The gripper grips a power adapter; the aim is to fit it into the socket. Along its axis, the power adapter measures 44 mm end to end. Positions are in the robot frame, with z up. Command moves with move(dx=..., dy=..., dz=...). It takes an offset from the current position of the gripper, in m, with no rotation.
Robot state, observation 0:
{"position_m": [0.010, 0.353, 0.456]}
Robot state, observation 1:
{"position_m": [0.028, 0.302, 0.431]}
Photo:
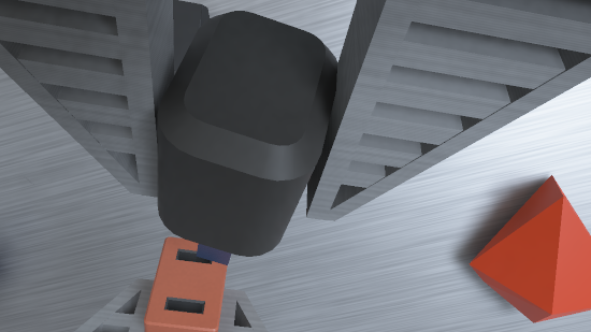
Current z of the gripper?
0.431
